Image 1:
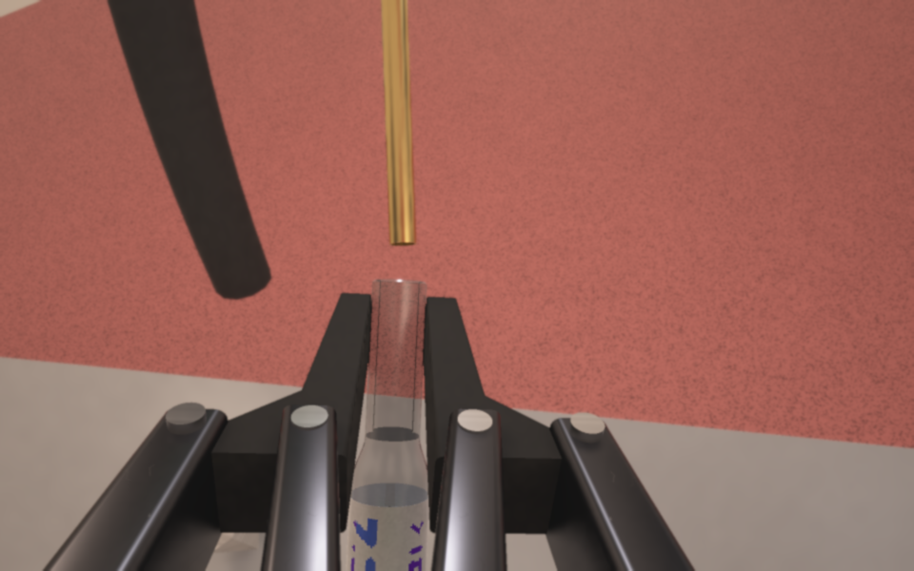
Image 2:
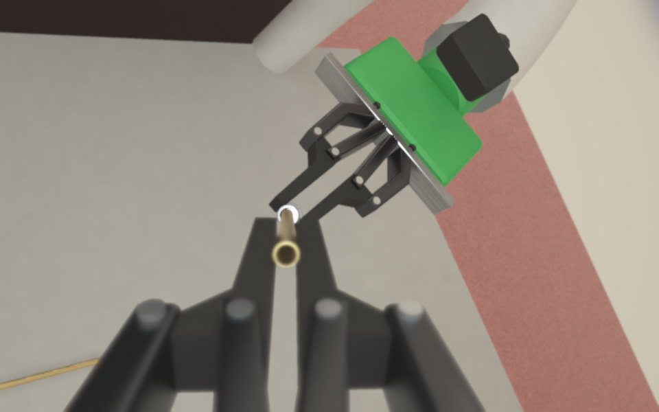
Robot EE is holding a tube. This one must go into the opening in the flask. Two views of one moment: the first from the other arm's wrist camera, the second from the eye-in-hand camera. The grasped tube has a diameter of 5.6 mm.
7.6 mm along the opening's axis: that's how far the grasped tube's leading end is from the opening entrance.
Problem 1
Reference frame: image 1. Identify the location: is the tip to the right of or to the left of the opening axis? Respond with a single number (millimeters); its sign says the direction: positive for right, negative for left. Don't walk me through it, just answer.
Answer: 0
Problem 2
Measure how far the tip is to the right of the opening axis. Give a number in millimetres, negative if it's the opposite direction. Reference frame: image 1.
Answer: 0
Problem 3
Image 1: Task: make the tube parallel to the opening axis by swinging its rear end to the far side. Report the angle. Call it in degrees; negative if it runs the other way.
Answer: -2
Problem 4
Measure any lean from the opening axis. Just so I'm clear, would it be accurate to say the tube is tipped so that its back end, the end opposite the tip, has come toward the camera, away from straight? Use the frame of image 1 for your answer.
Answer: No
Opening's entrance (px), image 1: x=399, y=281
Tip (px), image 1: x=403, y=244
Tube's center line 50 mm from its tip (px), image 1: x=394, y=8
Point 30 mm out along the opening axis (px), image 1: x=406, y=136
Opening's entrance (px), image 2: x=287, y=215
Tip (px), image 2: x=287, y=214
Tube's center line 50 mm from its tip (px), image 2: x=287, y=225
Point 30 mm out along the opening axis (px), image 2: x=285, y=215
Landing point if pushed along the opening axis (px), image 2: x=287, y=214
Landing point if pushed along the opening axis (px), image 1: x=401, y=281
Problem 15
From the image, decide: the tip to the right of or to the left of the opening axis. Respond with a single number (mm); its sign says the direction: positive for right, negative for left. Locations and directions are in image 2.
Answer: 0
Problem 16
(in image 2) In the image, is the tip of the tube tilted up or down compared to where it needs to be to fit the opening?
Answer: up
